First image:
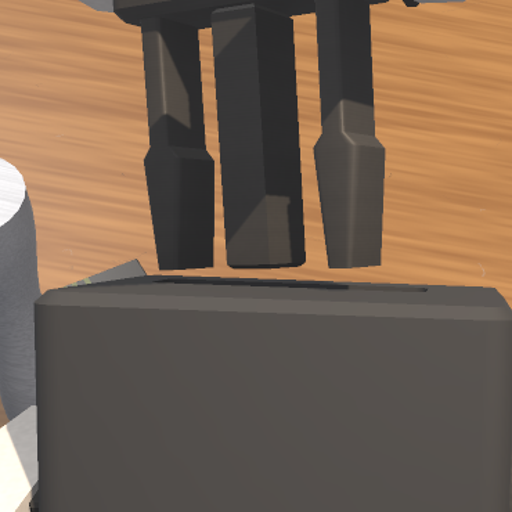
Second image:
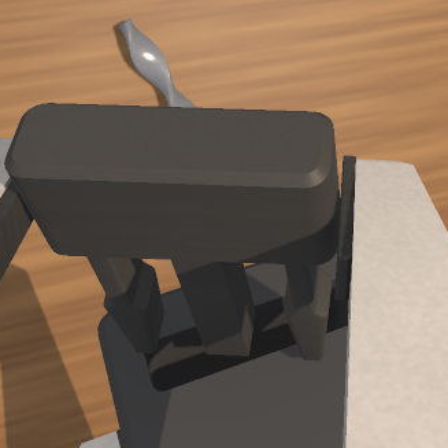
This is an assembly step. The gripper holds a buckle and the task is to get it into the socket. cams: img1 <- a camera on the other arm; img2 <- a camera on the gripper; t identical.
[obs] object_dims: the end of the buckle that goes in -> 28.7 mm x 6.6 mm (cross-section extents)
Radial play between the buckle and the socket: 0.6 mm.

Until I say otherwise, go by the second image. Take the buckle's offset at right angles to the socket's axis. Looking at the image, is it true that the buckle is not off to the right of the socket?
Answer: Yes
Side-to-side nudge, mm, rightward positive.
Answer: 2.9 mm
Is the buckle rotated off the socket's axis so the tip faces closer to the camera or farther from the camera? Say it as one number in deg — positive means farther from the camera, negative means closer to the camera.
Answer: +1
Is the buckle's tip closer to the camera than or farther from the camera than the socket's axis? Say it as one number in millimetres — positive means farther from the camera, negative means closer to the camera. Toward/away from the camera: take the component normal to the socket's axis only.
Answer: -0.6
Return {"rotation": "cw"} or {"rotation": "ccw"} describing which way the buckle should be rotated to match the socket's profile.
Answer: {"rotation": "ccw"}
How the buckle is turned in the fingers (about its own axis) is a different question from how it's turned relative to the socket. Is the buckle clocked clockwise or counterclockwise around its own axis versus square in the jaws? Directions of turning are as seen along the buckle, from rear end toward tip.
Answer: Clockwise
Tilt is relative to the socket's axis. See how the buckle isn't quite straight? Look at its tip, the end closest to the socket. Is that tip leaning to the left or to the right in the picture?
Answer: Right
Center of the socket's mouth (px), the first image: x=294, y=285
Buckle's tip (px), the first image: x=267, y=267
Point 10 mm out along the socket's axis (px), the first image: x=295, y=195
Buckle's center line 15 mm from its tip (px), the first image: x=259, y=130
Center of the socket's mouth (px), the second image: x=253, y=332
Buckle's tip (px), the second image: x=232, y=334
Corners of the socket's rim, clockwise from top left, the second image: x=141, y=344, x=342, y=276, x=362, y=320, x=154, y=394
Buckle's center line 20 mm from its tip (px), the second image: x=208, y=261
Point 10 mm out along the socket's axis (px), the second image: x=249, y=297
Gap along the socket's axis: 1.8 mm
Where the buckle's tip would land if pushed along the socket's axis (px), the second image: x=233, y=340
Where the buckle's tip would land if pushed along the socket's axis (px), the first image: x=267, y=284
